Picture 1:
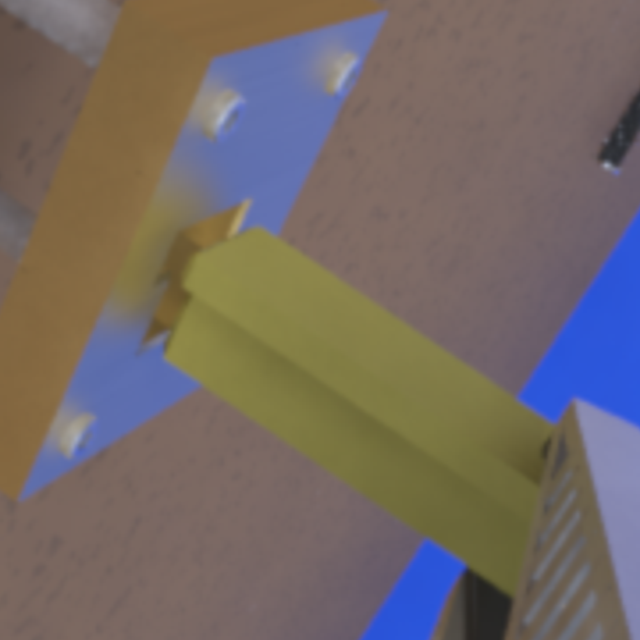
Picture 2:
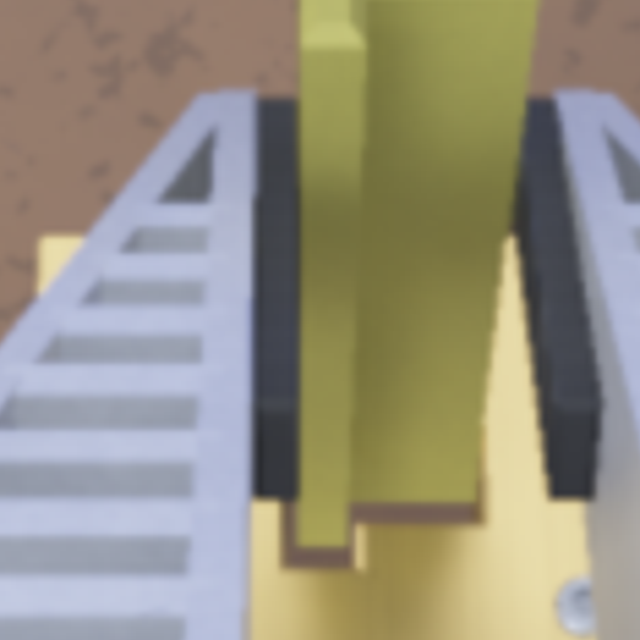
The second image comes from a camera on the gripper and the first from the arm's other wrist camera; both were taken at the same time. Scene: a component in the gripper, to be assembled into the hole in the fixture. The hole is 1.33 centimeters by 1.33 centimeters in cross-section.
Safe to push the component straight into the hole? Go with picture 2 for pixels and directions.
Yes. It's lined up and straight, so guide it straight in.
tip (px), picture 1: (195, 290)
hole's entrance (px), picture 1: (185, 281)
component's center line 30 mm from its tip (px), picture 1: (479, 483)
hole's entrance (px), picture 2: (383, 476)
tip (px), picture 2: (384, 471)
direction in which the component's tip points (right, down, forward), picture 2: [0.00, 0.56, 0.83]
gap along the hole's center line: 1.3 mm
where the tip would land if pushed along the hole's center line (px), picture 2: (384, 480)
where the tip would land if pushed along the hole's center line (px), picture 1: (183, 282)
